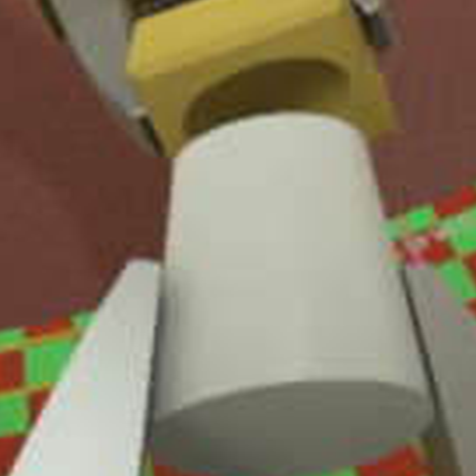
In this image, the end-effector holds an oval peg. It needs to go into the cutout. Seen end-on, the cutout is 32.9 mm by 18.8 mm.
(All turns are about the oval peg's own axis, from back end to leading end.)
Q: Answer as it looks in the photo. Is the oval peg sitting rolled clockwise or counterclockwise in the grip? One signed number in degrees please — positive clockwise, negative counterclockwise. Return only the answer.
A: -12.6
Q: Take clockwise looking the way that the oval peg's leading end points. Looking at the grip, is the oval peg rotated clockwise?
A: No
